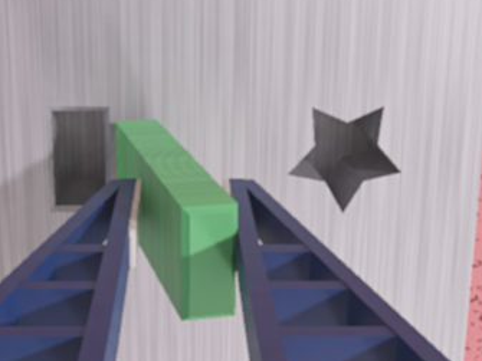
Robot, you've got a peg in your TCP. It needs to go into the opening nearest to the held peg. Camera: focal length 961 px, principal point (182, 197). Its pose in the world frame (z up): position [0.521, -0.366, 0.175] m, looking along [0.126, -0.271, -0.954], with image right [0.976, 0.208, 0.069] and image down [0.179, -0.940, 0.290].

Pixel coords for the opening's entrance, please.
(79, 160)

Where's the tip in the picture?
(135, 161)

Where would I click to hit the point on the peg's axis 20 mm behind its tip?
(163, 199)

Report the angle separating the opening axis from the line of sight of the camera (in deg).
15

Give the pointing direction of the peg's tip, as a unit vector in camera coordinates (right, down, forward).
[-0.23, -0.29, 0.93]

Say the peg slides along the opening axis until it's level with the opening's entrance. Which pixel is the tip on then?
(135, 158)

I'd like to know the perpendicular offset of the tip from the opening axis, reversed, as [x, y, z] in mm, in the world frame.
[-8.5, -1.9, 0.0]

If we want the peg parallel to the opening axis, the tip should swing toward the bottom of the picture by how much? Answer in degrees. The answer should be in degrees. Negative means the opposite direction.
0

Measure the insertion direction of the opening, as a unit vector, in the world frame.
[0.00, 0.00, -1.00]

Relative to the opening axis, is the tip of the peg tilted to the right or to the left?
left

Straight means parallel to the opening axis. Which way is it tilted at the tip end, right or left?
left

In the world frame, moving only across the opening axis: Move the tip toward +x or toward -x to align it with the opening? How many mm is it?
8.5 mm -x

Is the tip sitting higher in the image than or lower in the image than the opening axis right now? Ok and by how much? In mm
0.1 mm higher

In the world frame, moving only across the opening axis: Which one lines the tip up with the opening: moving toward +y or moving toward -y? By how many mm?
1.9 mm -y

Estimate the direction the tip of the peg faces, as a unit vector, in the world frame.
[-0.16, -0.03, -0.99]
